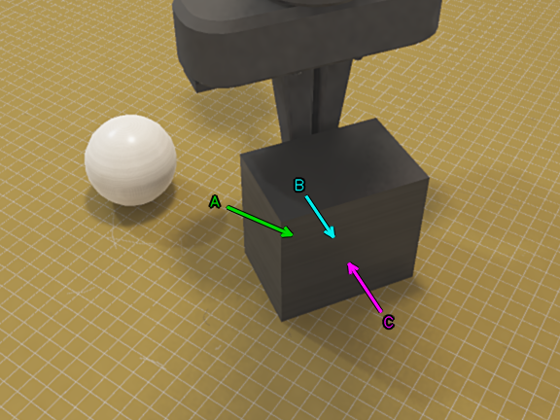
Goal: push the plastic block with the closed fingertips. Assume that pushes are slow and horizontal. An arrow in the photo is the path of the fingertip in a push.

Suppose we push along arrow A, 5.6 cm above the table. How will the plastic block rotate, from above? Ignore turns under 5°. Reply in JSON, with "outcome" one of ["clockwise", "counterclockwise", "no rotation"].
{"outcome": "counterclockwise"}
